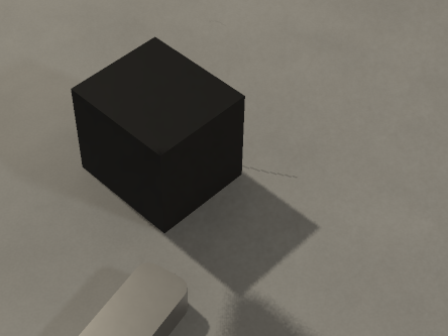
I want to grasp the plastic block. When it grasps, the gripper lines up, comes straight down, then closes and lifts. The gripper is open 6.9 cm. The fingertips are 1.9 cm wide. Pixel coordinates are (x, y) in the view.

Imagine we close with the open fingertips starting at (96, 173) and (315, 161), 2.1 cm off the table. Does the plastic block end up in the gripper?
No
